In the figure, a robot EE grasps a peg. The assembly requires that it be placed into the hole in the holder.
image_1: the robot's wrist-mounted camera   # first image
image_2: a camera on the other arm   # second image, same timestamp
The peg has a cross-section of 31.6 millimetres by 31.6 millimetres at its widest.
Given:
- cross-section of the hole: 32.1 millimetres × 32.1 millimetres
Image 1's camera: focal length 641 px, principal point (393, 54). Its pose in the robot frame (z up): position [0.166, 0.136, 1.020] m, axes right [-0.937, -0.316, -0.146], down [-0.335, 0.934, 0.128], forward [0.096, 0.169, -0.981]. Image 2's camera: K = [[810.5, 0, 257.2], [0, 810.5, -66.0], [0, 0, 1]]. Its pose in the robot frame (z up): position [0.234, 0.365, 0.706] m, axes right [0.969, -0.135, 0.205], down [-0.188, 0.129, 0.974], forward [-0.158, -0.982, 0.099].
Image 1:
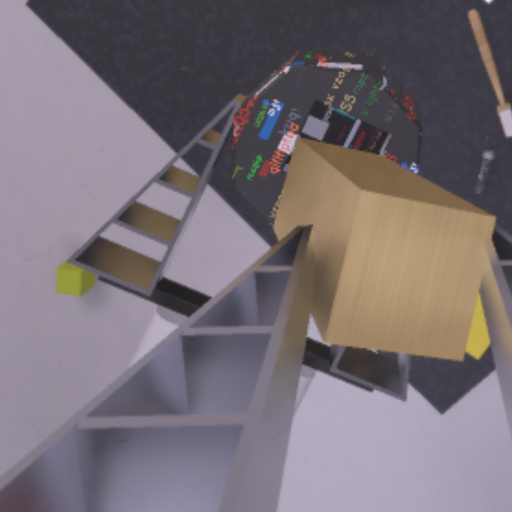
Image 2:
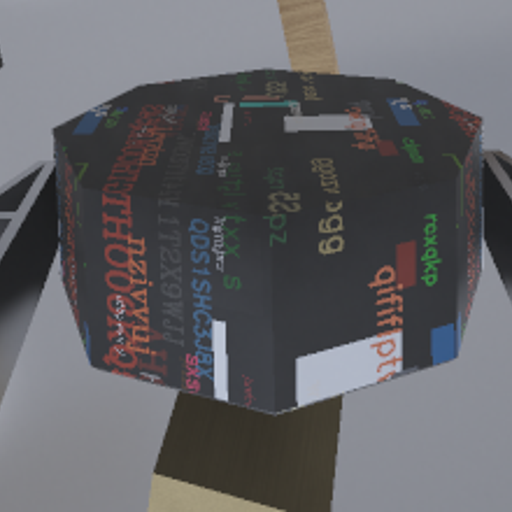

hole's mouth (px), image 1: (336, 153)
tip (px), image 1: (329, 190)
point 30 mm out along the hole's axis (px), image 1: (330, 185)
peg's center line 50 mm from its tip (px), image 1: (365, 227)
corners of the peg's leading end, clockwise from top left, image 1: (296, 136), (382, 155), (360, 243), (273, 227)
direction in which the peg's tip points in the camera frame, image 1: [-0.29, 0.00, 0.96]
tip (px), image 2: (257, 415)
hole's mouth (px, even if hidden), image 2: (256, 267)
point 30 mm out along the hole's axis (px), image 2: (260, 415)
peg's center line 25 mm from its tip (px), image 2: (240, 498)
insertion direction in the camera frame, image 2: [-0.03, -1.00, -0.09]
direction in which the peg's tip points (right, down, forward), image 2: [0.14, -0.91, -0.40]
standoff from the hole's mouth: 28.2 mm
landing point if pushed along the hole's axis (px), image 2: (253, 274)
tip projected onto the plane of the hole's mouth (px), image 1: (335, 160)
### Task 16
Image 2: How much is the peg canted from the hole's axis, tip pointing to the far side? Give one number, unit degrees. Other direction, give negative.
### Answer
-19
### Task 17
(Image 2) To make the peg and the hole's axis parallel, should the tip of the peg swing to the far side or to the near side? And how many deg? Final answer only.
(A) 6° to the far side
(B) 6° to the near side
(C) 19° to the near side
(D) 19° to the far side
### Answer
D
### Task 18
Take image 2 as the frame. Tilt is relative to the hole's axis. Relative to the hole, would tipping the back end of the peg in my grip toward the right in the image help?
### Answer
Yes
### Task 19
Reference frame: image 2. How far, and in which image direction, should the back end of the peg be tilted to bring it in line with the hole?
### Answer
9° to the right
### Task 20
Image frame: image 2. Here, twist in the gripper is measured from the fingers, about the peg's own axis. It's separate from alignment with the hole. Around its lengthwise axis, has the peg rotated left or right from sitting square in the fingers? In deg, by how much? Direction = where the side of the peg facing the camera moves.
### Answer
right, 16°
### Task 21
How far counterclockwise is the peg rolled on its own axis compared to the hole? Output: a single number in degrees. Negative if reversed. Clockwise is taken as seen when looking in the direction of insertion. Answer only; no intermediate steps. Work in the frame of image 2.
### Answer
+10
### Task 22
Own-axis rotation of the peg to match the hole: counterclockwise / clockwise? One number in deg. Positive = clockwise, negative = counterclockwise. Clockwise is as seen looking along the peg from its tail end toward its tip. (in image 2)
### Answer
+10
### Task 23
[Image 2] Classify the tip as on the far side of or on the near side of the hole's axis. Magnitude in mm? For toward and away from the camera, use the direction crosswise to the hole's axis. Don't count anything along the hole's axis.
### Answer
near side, 2.7 mm
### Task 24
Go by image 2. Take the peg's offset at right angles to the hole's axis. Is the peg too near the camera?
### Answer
Yes
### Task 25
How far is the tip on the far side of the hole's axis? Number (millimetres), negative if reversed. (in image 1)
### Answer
+2.7
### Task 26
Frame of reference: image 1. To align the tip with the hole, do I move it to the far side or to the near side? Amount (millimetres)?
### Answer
near side, 2.7 mm
